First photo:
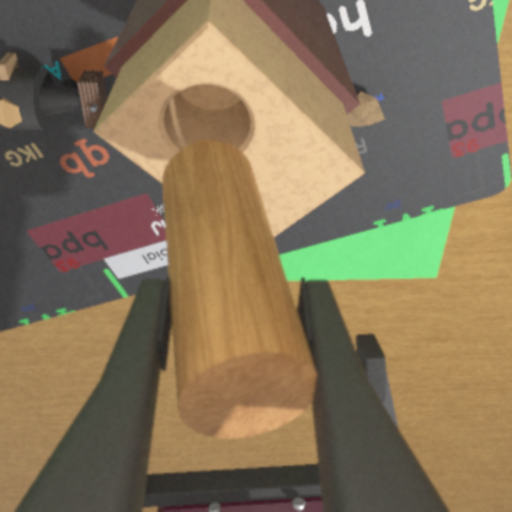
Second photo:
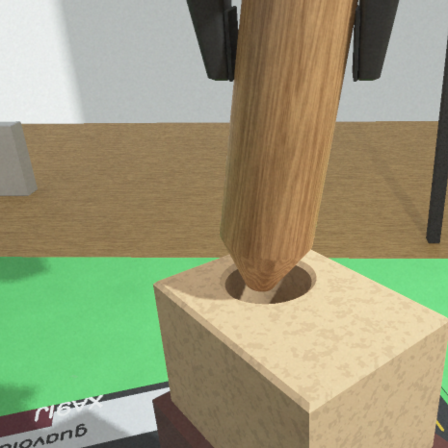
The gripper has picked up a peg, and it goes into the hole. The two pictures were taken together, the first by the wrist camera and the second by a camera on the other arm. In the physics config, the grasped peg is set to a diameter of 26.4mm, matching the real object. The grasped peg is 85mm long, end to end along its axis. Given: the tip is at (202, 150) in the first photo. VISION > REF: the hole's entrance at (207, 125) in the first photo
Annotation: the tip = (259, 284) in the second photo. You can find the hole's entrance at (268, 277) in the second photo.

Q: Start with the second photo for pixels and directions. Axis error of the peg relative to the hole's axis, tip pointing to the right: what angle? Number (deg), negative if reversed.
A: -9
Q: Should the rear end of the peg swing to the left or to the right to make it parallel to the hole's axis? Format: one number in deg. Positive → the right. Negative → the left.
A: -9
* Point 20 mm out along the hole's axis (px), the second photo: (265, 218)
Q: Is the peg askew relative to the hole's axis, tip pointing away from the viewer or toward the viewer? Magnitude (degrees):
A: Away, 1 degree
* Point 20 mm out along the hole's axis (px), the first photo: (203, 162)
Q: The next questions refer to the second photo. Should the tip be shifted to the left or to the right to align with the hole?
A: Right
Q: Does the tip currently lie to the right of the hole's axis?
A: No
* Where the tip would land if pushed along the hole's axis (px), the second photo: (260, 290)
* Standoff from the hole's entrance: 2 mm
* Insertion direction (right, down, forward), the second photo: [0.02, 0.90, 0.44]
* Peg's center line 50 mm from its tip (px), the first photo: (224, 263)
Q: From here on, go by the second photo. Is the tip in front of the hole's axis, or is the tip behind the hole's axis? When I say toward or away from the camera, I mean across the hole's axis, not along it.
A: In front
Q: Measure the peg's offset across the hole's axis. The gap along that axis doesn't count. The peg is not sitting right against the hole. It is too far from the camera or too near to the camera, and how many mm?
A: Too near to the camera, by 7 mm.
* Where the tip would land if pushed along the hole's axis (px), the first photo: (203, 146)
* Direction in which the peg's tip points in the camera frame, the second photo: [-0.15, 0.89, 0.44]
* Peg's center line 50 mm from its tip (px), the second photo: (283, 115)
